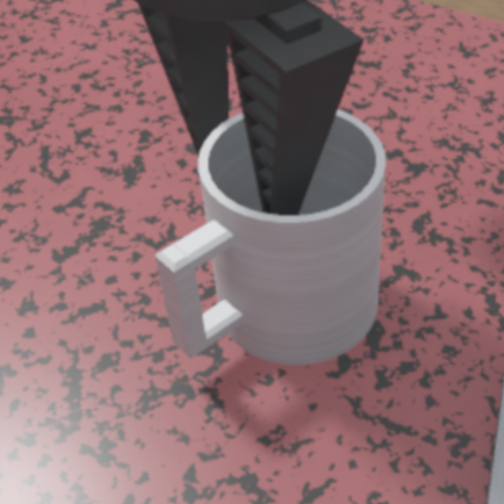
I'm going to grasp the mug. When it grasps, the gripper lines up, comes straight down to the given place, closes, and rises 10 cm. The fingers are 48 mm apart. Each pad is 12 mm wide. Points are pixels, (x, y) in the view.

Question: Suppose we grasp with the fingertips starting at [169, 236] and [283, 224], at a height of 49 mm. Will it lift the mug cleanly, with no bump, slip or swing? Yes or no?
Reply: Yes
